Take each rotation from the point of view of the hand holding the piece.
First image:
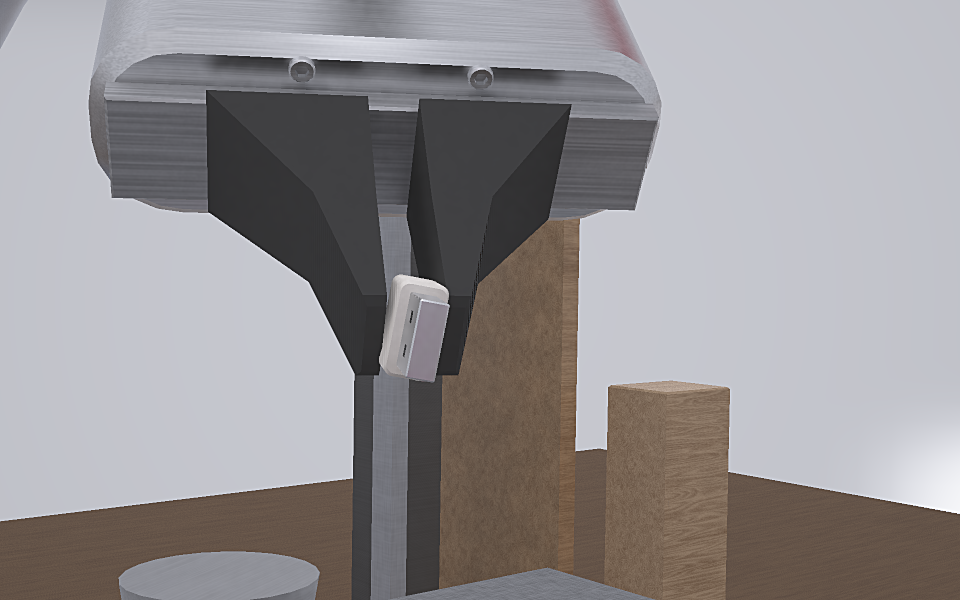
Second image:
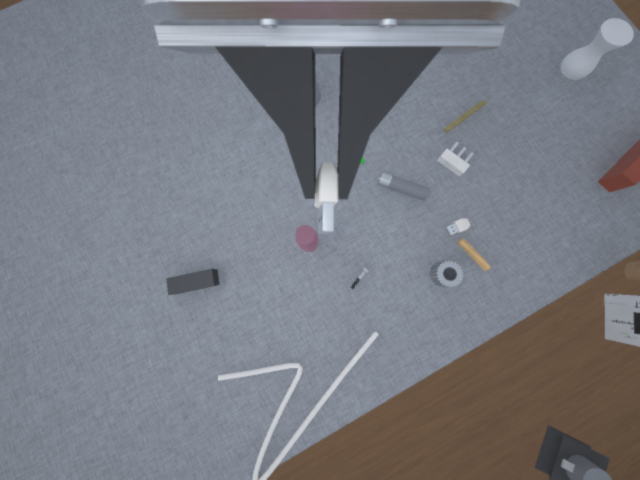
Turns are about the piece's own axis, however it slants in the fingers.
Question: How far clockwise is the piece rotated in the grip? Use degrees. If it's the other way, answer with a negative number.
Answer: -10

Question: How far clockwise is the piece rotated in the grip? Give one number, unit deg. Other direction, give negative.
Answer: -10
